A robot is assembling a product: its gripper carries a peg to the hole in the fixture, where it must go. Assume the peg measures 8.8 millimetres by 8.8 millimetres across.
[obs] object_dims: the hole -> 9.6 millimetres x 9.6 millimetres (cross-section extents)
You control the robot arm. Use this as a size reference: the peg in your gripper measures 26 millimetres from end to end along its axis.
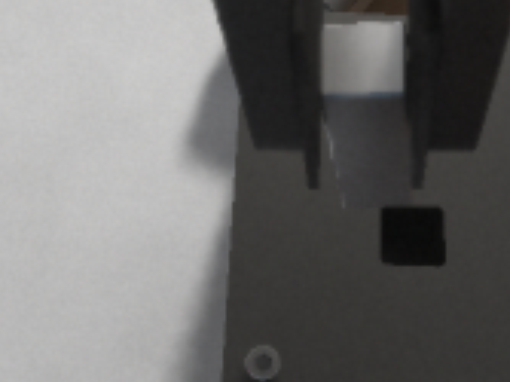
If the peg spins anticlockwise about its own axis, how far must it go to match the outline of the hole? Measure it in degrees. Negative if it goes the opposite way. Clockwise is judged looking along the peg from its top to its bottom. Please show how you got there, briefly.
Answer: Across its bottom, its midline runs from (342, 177) to (413, 174)
Matched to the hole, that would run from (342, 177) to (413, 174)
So it's rolled about 0°
Answer: 0

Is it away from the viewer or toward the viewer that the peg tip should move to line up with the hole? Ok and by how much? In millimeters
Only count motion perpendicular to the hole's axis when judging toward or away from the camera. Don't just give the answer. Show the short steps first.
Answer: Bottom at (377, 175), hole at (412, 235)
Gap along the axis ≈ 25.4 mm
Pushed straight in, it lands at (359, 251)
Its miss has a component of 30.9 px toward the viewer
Scale that way ≈ 6.31 px/mm
Offset = 30.9 / 6.31 = 4.9 mm
Answer: away, 4.9 mm

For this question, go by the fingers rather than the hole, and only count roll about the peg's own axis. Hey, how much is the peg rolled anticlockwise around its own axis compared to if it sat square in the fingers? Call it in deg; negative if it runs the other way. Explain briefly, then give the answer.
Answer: Across its bottom, its midline runs from (342, 177) to (413, 174)
Square in the fingers, that would run from (342, 176) to (413, 174)
So it's rolled about 0°
Answer: 0

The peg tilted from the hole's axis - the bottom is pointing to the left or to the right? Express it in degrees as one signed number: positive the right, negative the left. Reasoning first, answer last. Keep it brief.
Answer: Bottom at (377, 175)
20 mm back along its center line: (366, 89)
If it were straight, that would be at (397, 93)
The difference has a component of 30.8 px to the left
At about 9.58 px/mm, that's 30.8 / 9.58 = 3.2 mm
Its top leans asin(3.2 / 20) = 9° that way, so its bottom points to the right
Answer: 9
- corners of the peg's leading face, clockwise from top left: (342, 145), (413, 143), (414, 207), (341, 209)
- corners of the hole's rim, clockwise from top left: (380, 204), (443, 206), (446, 266), (380, 264)
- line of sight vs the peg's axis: 27°
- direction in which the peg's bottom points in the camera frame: [0.07, 0.44, 0.90]
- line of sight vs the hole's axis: 24°
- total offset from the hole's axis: 8.4 mm
